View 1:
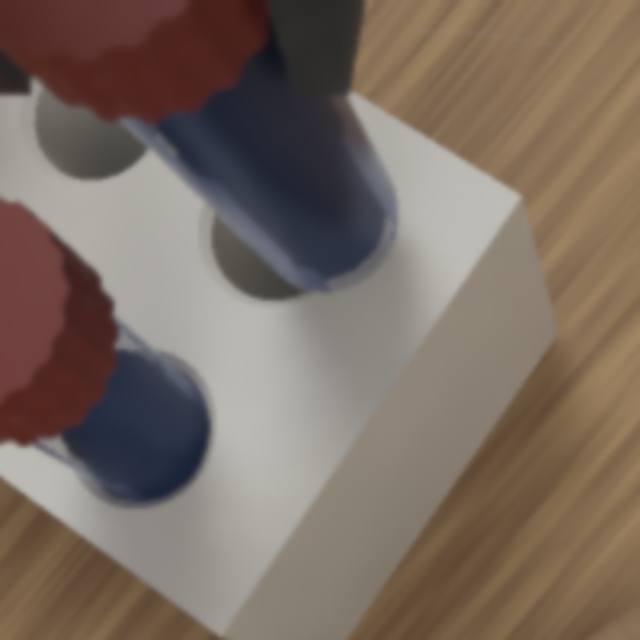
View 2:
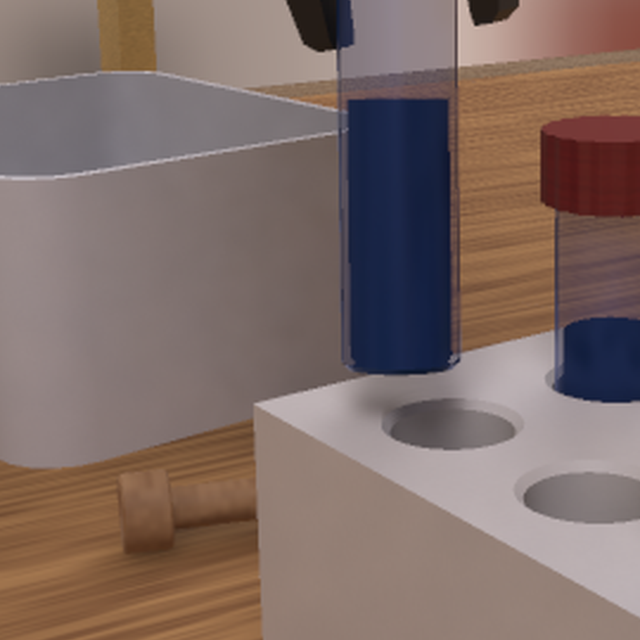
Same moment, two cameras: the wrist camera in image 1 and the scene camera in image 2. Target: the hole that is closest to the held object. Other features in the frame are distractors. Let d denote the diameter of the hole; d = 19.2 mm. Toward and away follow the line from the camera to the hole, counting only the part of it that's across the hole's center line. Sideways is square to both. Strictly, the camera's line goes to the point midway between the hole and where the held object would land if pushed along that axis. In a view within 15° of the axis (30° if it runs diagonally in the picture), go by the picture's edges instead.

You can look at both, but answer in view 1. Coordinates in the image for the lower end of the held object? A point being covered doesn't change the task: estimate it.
x=327, y=217
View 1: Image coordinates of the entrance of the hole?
x=275, y=225
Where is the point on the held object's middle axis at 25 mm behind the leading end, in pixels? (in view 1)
x=273, y=145
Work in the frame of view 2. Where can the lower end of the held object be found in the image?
x=401, y=367
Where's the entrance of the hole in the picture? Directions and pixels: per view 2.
x=452, y=423
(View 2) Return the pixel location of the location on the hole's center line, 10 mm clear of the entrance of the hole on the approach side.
x=451, y=360
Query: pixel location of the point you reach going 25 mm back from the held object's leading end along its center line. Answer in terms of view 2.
x=399, y=205
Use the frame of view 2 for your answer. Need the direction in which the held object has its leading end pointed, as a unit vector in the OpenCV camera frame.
[0.01, 1.00, 0.04]
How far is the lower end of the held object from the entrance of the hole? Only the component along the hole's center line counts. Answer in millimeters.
7.1 mm
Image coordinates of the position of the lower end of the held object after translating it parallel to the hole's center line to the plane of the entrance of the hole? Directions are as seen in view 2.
x=402, y=410
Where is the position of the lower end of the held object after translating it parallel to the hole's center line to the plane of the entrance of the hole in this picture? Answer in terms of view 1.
x=342, y=243
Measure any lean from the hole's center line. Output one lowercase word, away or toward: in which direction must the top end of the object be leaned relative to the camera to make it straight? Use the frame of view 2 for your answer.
toward
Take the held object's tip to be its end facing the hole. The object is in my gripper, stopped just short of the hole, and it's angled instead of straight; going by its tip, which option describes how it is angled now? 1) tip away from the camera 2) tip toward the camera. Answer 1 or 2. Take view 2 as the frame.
2
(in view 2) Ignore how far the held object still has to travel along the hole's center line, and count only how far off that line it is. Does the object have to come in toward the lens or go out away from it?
in
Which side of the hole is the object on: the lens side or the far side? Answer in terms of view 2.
the far side
